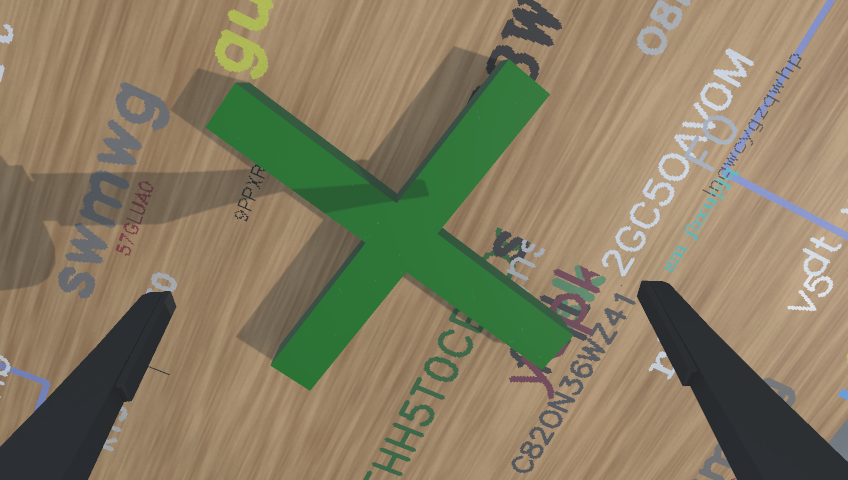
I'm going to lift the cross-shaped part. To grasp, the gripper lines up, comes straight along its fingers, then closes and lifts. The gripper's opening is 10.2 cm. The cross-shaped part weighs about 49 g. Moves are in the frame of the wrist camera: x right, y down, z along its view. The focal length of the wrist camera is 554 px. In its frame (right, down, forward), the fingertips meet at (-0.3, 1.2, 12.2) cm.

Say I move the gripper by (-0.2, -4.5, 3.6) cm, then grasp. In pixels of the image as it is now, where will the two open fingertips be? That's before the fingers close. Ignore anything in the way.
(224, 125) and (581, 120)

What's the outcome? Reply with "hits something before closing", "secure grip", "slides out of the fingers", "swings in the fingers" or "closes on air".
closes on air
